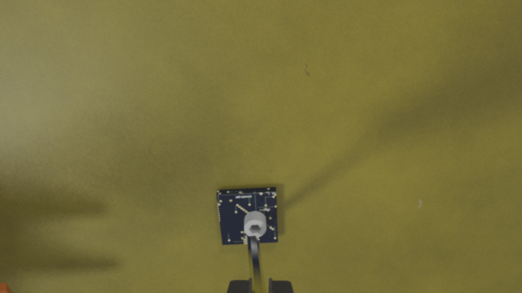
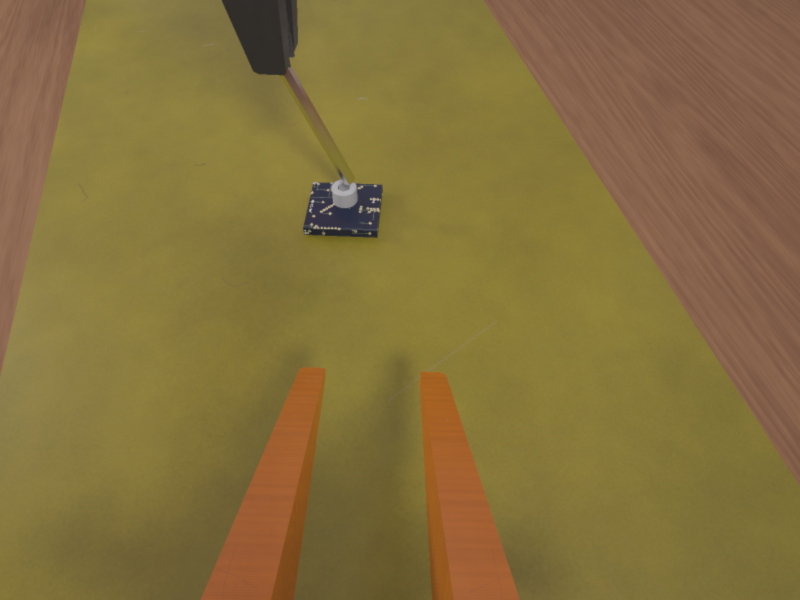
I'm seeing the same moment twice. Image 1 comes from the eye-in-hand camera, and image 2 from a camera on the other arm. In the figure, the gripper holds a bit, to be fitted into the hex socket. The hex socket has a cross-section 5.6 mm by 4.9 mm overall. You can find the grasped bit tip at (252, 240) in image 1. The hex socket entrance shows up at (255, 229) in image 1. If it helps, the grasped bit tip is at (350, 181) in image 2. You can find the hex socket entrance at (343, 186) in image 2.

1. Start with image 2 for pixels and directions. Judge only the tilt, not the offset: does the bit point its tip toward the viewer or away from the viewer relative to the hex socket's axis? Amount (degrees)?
8° toward
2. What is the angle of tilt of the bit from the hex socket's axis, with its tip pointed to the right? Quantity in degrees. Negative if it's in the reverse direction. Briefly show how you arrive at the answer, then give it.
Tip at (350, 181)
30 mm back along its center line: (314, 120)
If it were straight, that would be at (344, 118)
The difference has a component of 30.1 px to the left
At about 2.7 px/mm, that's 30.1 / 2.7 = 11.1 mm
Its rear end leans asin(11.1 / 30) = 22° that way, so its tip points to the right
Answer: +22
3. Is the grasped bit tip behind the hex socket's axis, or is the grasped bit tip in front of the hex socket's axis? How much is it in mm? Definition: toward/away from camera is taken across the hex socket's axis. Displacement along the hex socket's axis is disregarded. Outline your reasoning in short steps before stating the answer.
Image 2: tip at (350, 181), hex socket at (343, 186)
Image 1: tip at (252, 240), hex socket at (255, 229)
Let g be the gap along the axis, d the offset away from image 2's camera, and s the offset to the right in image 2
s ≈ 2.8 mm
In image 2 it looks 1.8 mm out along the axis: 0.75 g + 0.66 d = 1.8
In image 1 it looks -1.1 mm across the axis (right is positive): 0.97 d + 0.22 s = -1.1
Solving: g = 4.0 mm, d = -1.8 mm
Answer: 1.8 mm in front
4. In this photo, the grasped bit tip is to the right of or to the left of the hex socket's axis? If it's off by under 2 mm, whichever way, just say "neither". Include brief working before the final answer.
Tip at (350, 181), hex socket at (343, 186)
Gap along the axis ≈ 4.0 mm
Pushed straight in, it lands at (351, 189)
Its miss has a component of 6.8 px to the right
Scale that way ≈ 2.41 px/mm
Offset = 6.8 / 2.41 = 2.8 mm
Answer: Right
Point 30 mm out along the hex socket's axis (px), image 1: (255, 278)
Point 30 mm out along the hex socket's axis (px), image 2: (337, 125)
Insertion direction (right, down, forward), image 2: [0.01, 0.61, 0.79]
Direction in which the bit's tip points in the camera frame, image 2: [0.39, 0.62, 0.68]
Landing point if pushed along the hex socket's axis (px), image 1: (252, 234)
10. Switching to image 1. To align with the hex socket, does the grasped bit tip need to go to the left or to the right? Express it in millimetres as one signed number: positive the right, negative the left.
+1.1
